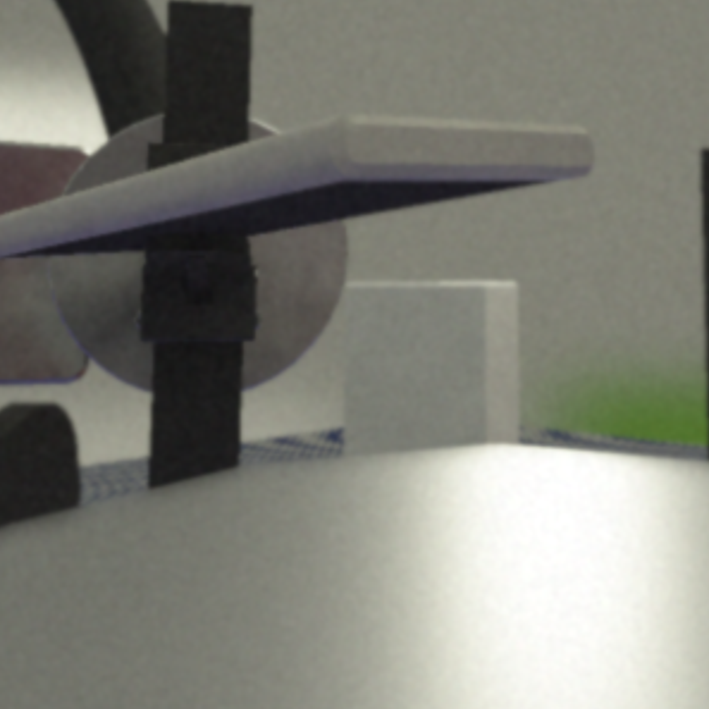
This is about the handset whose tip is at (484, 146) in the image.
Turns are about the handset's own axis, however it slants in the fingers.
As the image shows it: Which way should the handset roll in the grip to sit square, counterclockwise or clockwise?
clockwise
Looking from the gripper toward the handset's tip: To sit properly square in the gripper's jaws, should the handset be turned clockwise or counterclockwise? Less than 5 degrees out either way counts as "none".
counterclockwise
